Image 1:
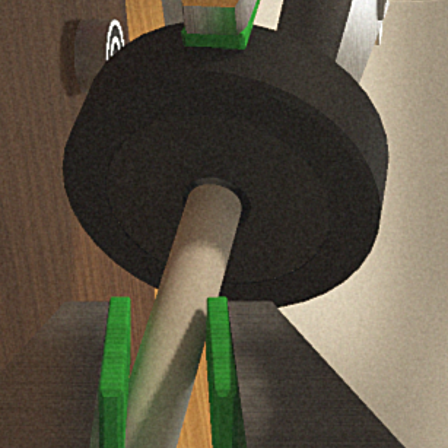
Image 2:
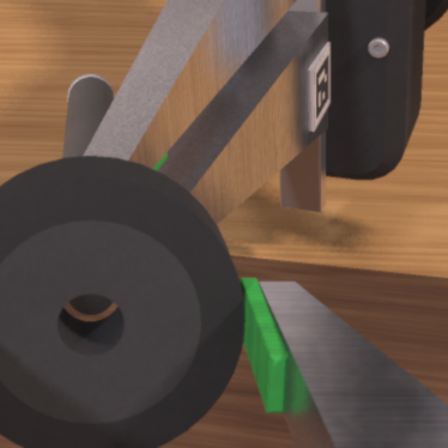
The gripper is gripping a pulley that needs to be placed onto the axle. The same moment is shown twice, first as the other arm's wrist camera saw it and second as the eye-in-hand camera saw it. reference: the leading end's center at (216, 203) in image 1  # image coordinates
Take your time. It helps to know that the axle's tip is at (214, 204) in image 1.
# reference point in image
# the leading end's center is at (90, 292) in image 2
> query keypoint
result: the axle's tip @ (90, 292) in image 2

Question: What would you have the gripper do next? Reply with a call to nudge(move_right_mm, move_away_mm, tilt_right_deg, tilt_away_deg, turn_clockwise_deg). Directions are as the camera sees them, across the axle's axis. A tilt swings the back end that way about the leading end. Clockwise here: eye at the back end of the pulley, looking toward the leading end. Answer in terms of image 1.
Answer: nudge(-0.2, 0.0, 0, 0, 0)
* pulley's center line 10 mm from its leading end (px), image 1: (232, 150)
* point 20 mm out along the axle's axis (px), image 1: (245, 102)
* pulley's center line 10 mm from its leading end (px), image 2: (90, 323)
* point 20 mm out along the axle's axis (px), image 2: (90, 358)
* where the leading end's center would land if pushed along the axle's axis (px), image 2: (90, 291)
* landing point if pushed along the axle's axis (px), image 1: (216, 205)
